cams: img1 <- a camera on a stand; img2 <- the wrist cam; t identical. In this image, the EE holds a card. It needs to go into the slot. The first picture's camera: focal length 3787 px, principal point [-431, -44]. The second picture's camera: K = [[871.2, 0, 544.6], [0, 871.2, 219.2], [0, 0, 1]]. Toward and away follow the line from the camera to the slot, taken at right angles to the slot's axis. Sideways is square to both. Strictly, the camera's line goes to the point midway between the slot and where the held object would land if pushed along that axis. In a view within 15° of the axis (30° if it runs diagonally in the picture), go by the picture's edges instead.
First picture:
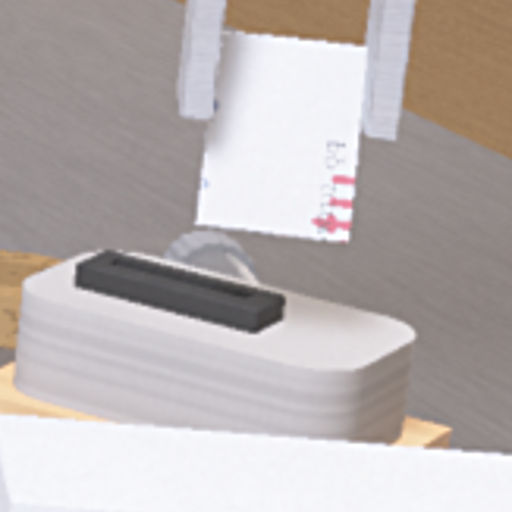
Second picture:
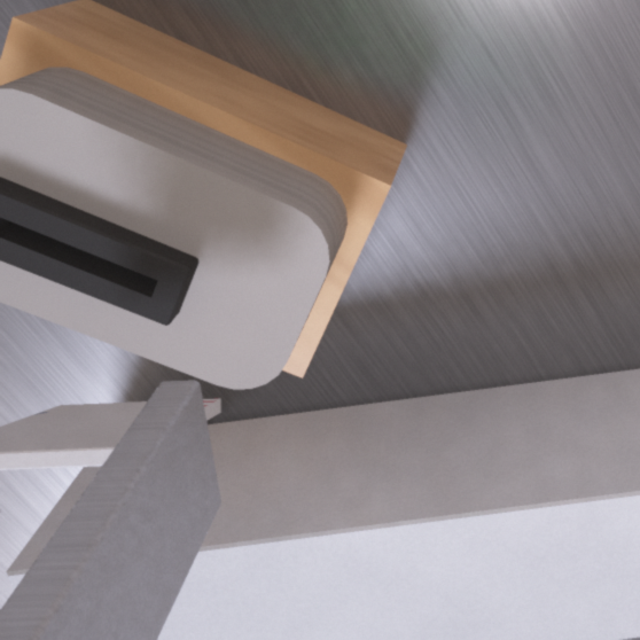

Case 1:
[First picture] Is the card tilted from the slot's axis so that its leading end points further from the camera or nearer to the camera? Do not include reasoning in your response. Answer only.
nearer
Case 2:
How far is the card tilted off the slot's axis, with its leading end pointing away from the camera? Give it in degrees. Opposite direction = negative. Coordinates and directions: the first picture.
-22
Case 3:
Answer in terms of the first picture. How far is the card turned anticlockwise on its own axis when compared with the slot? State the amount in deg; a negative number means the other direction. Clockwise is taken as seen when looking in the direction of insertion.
28
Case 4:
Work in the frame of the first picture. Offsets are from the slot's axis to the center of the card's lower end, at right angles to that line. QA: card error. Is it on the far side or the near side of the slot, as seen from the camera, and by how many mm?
Near side, 18.1 mm
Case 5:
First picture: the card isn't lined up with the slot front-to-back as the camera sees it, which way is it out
forward, toward the camera
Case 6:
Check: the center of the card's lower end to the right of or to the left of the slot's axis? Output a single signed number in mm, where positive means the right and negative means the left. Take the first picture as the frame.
13.8
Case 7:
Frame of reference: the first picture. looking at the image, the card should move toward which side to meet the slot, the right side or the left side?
the left side
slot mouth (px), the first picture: [180, 278]
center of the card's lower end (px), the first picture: [272, 233]
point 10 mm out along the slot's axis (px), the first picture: [187, 221]
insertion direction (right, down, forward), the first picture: [-0.08, 0.97, 0.22]
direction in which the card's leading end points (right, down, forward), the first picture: [-0.13, 0.98, -0.17]
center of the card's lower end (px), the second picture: [141, 408]
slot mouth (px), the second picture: [77, 258]
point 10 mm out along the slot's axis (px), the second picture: [46, 284]
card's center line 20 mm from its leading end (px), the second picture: [76, 437]
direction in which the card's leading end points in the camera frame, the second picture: [-0.04, 0.03, 1.00]
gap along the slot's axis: 14.8 mm
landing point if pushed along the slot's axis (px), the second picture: [176, 359]
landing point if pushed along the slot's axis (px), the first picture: [261, 320]
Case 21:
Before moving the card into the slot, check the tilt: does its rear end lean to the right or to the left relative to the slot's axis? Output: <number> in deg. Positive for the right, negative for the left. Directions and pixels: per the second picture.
-15
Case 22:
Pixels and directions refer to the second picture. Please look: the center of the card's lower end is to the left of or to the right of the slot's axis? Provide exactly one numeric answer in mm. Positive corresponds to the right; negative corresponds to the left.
22.3
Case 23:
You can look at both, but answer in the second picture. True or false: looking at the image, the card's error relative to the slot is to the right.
True
